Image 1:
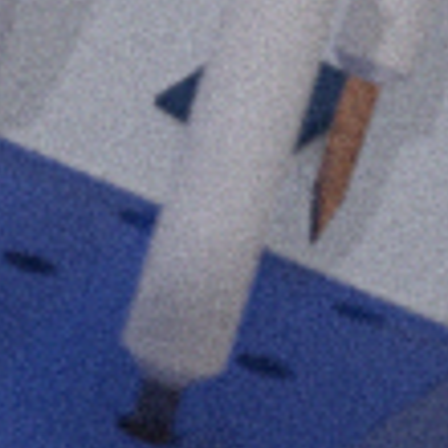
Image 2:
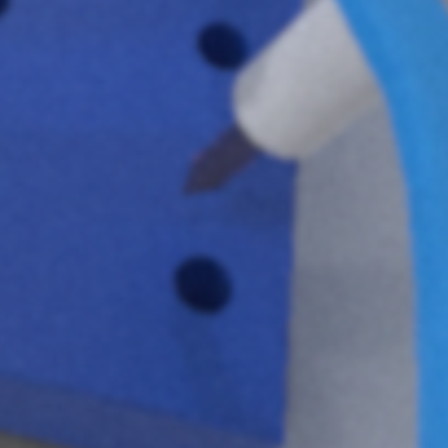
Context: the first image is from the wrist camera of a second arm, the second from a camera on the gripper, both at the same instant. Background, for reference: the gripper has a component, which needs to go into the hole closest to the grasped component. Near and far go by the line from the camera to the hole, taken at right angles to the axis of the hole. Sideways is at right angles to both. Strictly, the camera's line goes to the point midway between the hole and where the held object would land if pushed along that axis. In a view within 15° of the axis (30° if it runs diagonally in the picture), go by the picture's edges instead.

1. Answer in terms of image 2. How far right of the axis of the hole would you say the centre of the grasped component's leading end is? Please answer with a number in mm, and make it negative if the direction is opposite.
-5.5
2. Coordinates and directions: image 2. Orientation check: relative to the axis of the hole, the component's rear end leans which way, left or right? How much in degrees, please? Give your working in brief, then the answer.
Leading end at [183, 193]
30 mm back along its center line: [341, 56]
If it were straight, that would be at [253, 53]
The difference has a component of 79.1 px right
At about 13.15 px/mm, that's 79.1 / 13.15 = 6.0 mm
Its rear end leans asin(6.0 / 30) = 12° that way, so its leading end points left
=> 12° right
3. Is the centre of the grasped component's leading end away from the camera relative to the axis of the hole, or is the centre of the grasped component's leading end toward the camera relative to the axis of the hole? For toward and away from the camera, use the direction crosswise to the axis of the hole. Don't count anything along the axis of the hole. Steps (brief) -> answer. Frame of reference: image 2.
Image 2: leading end at [183, 193], hole at [203, 284]
Image 1: leading end at [310, 245], hole at [358, 313]
Let g be the gap along the axis, d the offset away from image 2's camera, and s the offset to the right in image 2
s ≈ -5.5 mm
In image 2 it looks 6.0 mm out along the axis: 0.38 g + 0.93 d + 0.04 s = 6.0
In image 1 it looks 5.0 mm out along the axis: 0.95 g + 0.18 d + 0.24 s = 5.0
Solving: g = 5.8 mm, d = 4.3 mm
=> Away
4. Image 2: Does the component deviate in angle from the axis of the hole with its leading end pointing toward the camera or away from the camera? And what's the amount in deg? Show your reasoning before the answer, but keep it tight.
Leading end at [183, 193]
30 mm back along its center line: [341, 56]
If it were straight, that would be at [253, 53]
The difference has a component of 46.6 px away from the camera
At about 10.69 px/mm, that's 46.6 / 10.69 = 4.4 mm
Its rear end leans asin(4.4 / 30) = 8° that way, so its leading end points toward the camera
=> 8° toward
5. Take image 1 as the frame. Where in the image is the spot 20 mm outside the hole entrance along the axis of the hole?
[418, 133]
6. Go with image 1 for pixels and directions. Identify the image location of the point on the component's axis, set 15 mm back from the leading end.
[357, 105]
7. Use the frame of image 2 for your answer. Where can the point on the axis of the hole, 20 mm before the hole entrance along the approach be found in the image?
[249, 208]
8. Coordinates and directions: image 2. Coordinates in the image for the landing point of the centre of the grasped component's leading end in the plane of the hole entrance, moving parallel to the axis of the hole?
[173, 216]
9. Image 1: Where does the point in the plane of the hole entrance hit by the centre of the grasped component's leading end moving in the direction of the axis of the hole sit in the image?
[294, 297]
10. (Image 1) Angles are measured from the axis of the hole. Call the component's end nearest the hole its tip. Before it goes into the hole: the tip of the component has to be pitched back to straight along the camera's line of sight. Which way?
Away from the lens
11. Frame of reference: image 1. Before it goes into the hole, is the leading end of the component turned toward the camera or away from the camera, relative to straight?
toward
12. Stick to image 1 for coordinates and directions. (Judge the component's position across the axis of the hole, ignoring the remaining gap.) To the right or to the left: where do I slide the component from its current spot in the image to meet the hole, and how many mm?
To the right, 6.8 mm
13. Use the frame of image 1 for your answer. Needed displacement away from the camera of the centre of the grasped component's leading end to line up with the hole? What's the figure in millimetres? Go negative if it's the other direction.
+1.7
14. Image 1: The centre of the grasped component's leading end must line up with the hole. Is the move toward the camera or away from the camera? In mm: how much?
1.7 mm away
